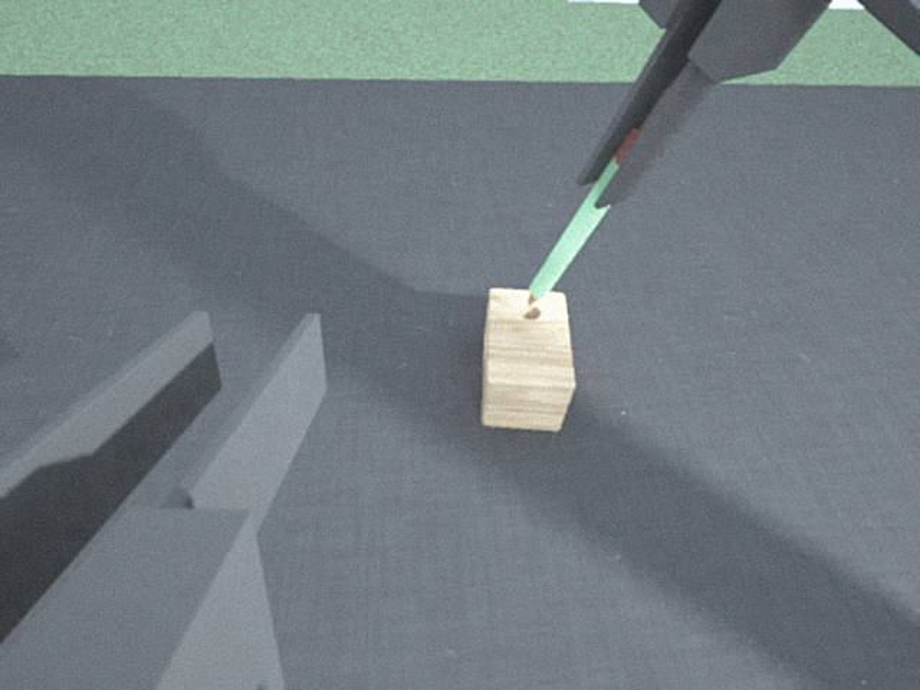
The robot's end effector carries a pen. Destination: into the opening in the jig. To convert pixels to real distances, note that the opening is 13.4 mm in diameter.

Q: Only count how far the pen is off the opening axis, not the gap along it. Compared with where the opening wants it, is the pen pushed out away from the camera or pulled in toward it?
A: Pulled in

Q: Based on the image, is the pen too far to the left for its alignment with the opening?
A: Yes

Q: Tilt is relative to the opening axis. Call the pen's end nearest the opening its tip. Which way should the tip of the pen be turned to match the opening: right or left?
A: Right

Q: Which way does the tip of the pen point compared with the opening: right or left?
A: Left

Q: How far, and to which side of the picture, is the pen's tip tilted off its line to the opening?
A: 14° to the left

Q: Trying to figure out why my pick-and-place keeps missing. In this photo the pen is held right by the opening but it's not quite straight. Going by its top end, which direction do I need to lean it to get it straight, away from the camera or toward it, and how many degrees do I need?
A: Away from the camera, 12°

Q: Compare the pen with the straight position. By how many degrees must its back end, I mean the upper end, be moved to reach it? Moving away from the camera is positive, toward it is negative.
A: +12°

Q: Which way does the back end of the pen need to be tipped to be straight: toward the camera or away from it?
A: The back end needs to be tipped away from the camera.
